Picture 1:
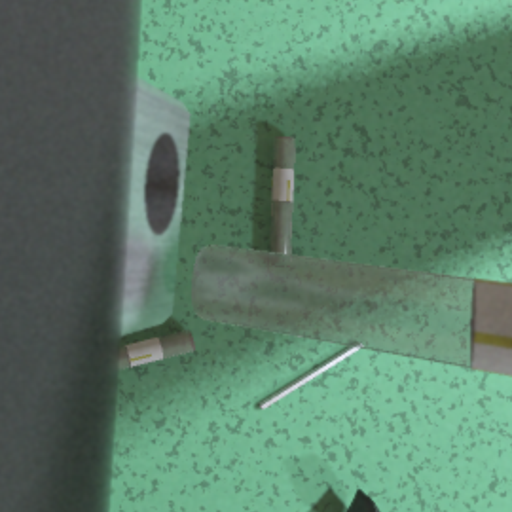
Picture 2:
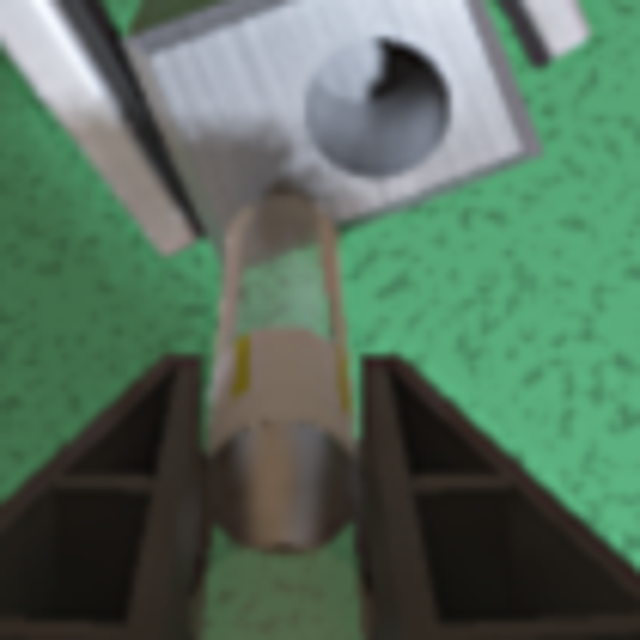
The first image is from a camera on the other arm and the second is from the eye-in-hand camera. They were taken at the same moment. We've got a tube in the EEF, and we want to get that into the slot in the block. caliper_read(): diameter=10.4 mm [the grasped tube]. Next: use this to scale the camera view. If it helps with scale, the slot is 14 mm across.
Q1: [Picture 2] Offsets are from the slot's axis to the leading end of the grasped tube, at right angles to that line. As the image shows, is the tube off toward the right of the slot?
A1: No

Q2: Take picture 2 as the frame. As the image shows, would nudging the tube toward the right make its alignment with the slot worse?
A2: No

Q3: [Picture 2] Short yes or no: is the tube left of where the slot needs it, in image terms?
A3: Yes

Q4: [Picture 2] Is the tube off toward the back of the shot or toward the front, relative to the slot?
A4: Toward the back

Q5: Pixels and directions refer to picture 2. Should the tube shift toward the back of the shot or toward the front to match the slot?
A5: Toward the front
